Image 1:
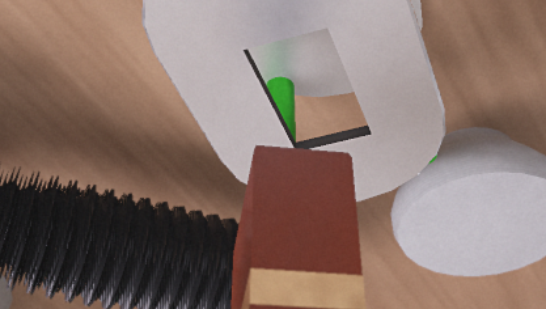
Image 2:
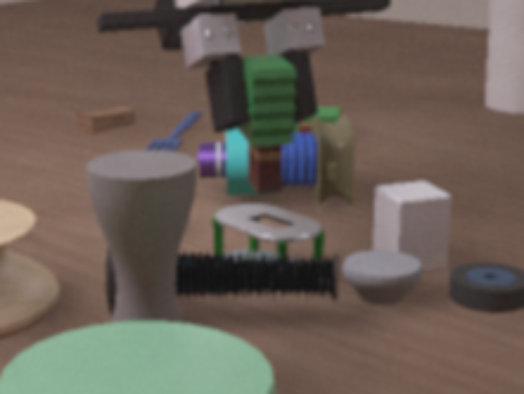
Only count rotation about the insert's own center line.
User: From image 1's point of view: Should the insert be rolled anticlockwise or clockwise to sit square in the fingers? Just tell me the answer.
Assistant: anticlockwise

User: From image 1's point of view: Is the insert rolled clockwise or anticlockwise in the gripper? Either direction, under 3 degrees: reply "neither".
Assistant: clockwise

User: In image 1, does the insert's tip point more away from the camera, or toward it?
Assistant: away

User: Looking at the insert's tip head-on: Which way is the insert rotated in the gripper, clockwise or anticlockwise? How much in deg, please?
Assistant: anticlockwise, 10 degrees

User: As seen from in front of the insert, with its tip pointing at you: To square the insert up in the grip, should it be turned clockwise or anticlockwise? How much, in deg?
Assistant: clockwise, 10 degrees
